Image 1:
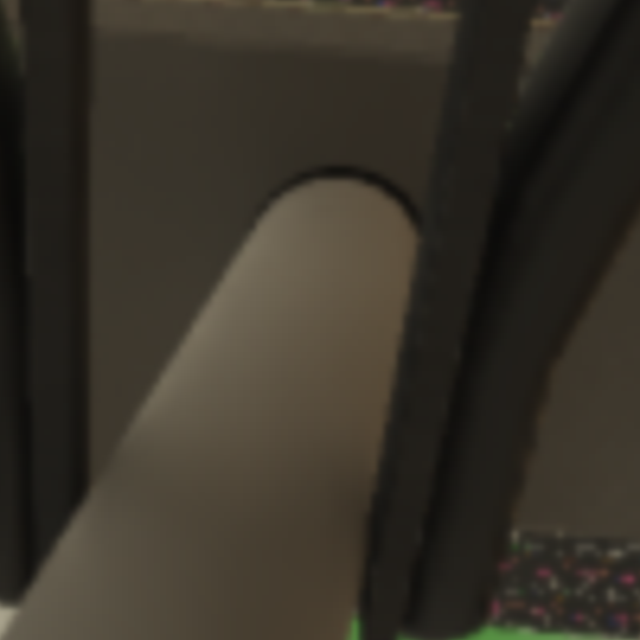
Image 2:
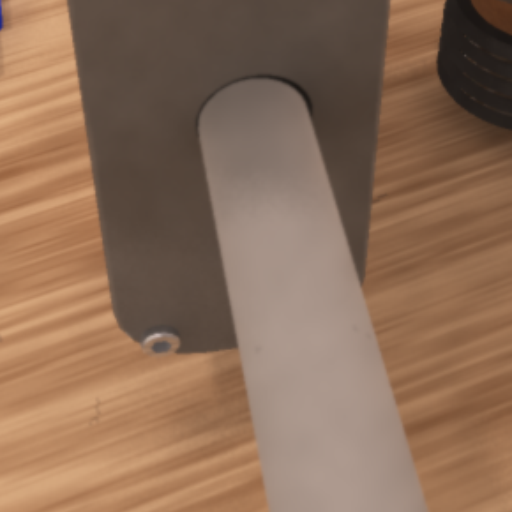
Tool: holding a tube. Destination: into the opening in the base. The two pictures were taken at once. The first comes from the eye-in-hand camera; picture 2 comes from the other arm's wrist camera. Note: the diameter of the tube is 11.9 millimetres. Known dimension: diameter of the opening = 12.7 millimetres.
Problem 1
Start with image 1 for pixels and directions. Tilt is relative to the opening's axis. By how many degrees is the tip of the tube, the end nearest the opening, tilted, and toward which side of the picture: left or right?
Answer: 5° to the right
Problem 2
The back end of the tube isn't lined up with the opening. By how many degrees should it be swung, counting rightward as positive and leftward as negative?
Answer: +5°
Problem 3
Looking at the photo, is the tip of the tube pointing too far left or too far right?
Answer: It's pointing too far right.
